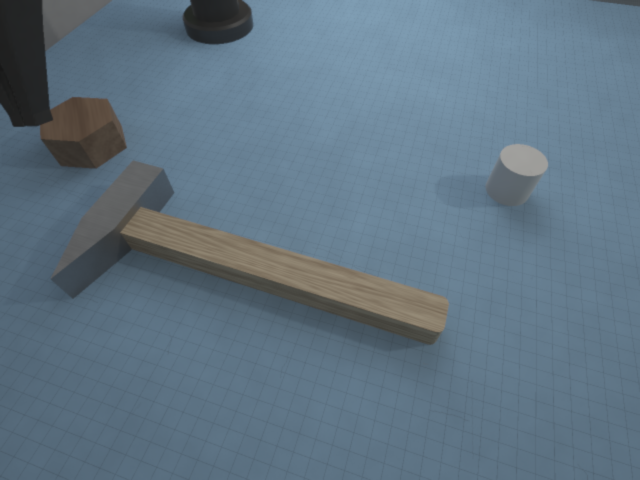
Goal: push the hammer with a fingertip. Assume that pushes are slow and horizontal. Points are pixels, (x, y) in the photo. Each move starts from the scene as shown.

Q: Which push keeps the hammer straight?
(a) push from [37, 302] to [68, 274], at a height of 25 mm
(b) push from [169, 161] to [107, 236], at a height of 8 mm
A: (a)

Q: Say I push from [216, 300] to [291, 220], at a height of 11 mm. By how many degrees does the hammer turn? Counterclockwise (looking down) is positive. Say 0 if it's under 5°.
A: 34

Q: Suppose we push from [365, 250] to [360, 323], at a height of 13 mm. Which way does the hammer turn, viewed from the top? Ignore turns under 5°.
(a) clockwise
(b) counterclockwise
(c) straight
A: a

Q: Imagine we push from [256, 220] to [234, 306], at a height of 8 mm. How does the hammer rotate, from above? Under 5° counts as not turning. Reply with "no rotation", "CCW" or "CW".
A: CW

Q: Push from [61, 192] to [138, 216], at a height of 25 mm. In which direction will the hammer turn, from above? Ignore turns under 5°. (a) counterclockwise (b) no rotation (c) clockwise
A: b

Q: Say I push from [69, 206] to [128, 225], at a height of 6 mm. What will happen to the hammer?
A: It slides along with almost no turn.

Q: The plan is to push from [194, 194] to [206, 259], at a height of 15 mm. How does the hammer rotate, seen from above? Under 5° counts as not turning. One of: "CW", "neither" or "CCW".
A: CW

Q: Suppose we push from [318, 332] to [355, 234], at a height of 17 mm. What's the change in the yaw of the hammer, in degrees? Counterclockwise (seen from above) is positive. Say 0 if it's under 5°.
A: 23

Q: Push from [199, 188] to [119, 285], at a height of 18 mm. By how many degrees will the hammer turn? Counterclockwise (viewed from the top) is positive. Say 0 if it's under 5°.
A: -59

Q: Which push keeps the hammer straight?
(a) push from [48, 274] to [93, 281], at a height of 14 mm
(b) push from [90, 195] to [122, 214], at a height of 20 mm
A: (b)

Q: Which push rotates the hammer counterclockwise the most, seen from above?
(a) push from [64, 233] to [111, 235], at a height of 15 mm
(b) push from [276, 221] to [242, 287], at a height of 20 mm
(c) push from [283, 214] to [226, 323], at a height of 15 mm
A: (a)
